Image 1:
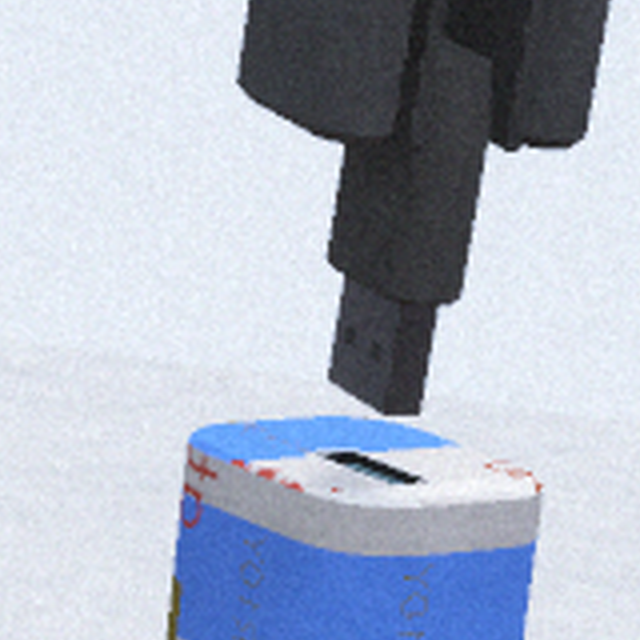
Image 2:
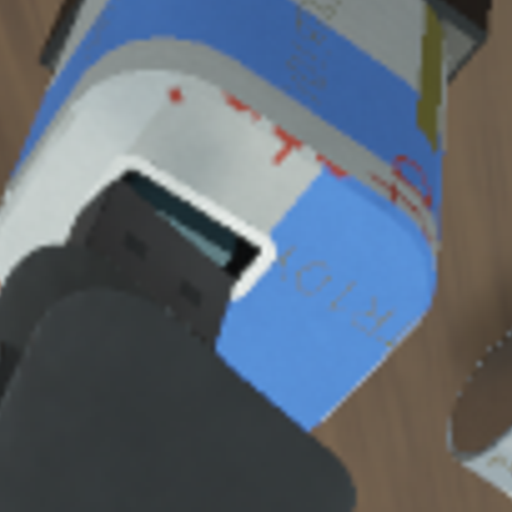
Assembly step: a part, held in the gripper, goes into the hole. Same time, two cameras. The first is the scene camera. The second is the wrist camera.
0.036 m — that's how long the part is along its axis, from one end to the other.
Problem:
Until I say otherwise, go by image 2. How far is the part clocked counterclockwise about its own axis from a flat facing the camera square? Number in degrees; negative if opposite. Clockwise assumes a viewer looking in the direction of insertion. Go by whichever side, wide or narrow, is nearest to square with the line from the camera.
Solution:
-22
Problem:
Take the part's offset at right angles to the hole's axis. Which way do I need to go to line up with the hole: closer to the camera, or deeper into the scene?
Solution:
Deeper into the scene.
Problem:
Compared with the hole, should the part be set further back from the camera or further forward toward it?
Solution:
Further back
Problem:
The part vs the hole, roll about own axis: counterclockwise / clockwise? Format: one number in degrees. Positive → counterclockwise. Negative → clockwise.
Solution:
-9
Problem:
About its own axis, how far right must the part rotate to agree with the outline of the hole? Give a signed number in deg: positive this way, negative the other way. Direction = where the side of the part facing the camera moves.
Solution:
-9
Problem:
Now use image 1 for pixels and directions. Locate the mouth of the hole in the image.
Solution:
[372, 468]
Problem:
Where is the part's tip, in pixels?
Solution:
[373, 398]
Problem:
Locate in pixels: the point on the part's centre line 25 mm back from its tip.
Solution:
[414, 154]
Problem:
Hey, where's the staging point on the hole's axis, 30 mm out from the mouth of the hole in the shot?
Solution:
[408, 174]
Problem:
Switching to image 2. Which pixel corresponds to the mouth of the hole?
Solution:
[181, 228]
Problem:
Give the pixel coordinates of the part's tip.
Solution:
[160, 244]
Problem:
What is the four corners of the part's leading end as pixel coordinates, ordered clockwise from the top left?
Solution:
[79, 208], [117, 173], [238, 280], [200, 311]
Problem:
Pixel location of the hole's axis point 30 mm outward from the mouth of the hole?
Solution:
[116, 480]
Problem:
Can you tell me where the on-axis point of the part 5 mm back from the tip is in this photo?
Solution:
[145, 281]
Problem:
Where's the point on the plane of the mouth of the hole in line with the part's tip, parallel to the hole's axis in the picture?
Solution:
[175, 187]
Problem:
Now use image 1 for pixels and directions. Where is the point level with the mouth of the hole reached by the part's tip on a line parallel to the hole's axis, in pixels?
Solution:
[363, 475]
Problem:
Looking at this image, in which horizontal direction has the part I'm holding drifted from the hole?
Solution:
To the left.
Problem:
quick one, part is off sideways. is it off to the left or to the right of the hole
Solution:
to the left
